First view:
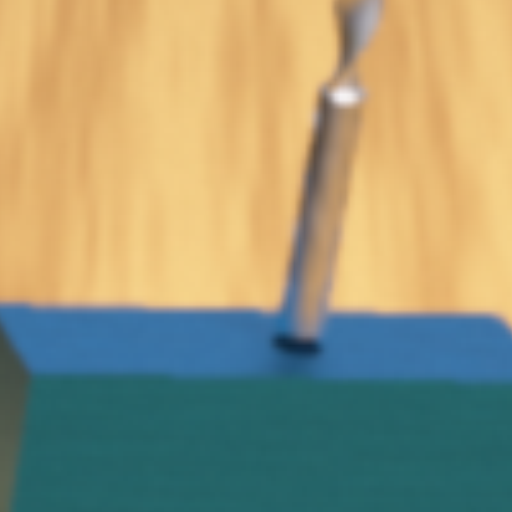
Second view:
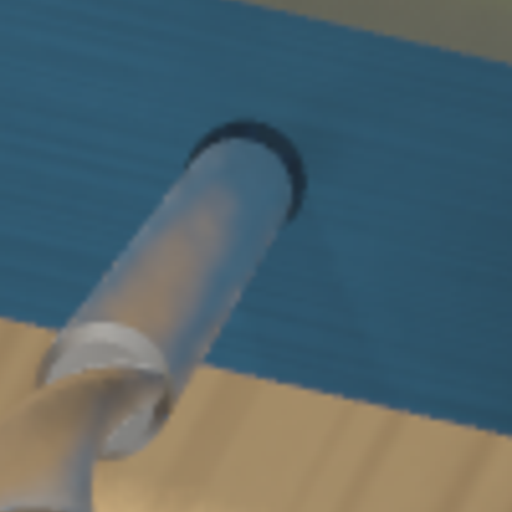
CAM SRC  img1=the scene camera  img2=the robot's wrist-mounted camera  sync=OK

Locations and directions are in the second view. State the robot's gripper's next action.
It's lined up and straight, so push it straight in.
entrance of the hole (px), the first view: (297, 343)
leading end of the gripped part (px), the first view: (299, 332)
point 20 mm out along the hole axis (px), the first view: (321, 212)
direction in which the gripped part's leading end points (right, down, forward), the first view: [-0.13, 0.89, 0.44]
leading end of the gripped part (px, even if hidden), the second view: (239, 190)
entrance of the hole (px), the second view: (244, 181)
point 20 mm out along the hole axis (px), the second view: (179, 277)
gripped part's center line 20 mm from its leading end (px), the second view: (172, 289)
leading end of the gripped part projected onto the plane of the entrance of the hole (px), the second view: (244, 182)
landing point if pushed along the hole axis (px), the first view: (297, 343)
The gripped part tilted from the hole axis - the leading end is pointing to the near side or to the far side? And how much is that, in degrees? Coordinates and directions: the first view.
0 degrees
